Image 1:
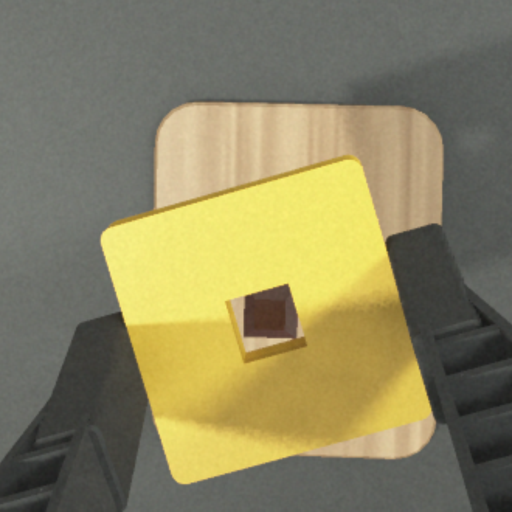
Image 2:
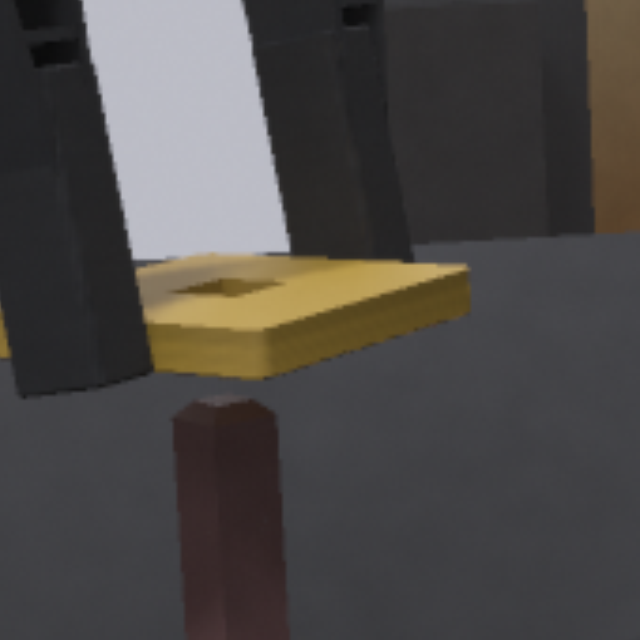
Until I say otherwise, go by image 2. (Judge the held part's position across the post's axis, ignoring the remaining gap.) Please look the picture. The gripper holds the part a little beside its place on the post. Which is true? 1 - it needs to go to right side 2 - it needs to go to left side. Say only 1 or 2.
2
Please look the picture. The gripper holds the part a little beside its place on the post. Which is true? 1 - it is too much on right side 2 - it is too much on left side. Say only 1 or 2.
1
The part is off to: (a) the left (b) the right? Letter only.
b
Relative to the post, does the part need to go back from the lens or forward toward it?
Back from the lens, 2.3 mm.
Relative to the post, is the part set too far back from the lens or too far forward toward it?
Too far forward toward the lens, 2.3 mm.
